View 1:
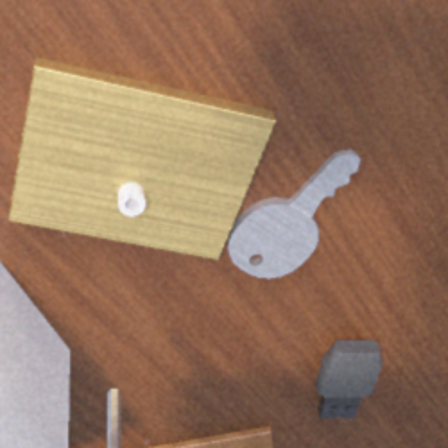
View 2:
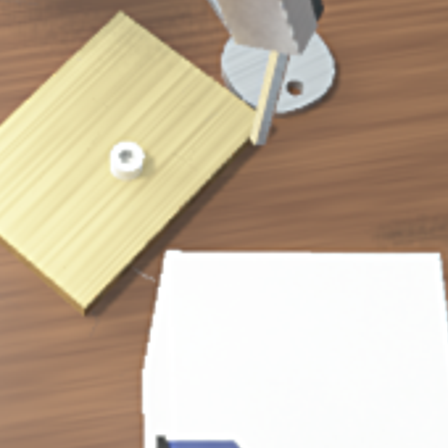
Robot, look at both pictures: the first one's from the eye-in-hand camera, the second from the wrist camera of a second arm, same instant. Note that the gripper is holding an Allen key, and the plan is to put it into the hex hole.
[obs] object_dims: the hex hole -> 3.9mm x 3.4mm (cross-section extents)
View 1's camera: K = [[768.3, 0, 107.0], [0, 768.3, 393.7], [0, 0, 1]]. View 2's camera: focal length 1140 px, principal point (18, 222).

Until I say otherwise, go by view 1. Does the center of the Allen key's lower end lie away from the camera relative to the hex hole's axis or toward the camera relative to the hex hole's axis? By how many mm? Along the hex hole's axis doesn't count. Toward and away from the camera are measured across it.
Away, 25.5 mm
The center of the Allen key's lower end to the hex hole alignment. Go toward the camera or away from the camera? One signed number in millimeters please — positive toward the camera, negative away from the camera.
+25.5
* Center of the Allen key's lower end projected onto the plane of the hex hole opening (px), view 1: (110, 286)
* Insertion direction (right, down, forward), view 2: [0.05, 0.40, 0.91]
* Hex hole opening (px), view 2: (127, 156)
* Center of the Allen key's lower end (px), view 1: (114, 392)
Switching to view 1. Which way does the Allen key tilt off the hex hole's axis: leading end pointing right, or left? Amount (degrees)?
Right, 2°
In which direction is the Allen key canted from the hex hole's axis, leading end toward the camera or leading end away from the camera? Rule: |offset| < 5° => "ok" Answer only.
ok
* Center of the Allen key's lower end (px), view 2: (259, 138)
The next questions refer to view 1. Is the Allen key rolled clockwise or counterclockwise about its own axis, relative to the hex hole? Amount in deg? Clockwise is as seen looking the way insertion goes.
Can't tell exactly from this view: probably between 1° clockwise and 39° counterclockwise. A closer look or another angle would help.
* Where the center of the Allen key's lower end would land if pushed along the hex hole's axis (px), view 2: (229, 232)
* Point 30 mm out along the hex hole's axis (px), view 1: (137, 278)
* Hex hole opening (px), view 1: (131, 204)
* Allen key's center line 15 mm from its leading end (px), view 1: (114, 439)
